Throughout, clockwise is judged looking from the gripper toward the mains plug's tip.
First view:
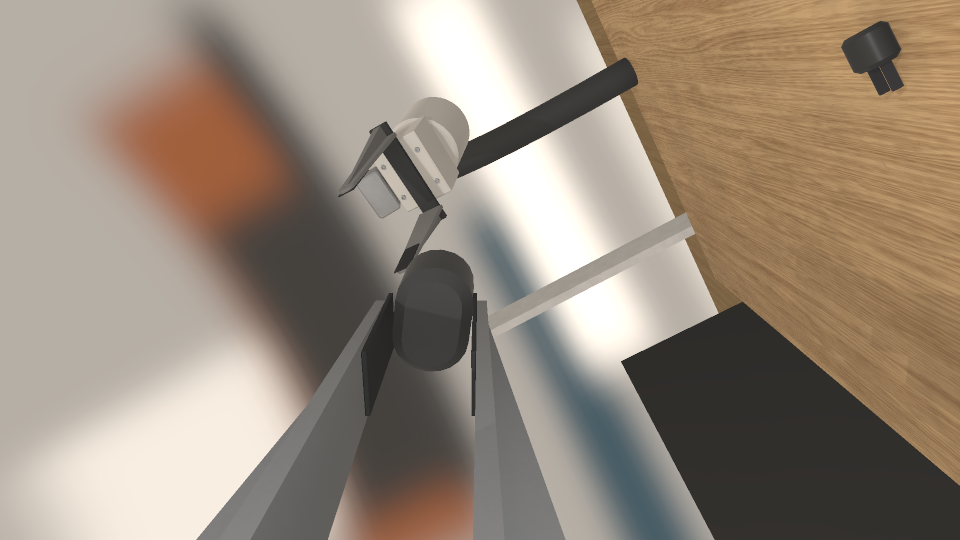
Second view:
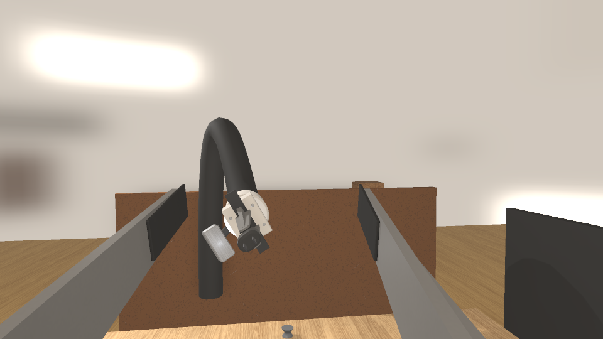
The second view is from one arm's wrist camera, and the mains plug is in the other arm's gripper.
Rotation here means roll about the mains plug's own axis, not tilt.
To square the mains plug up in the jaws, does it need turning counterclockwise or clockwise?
counterclockwise

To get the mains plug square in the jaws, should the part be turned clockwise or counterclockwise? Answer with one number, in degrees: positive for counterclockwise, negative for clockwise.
7

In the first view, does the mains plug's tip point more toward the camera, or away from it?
away
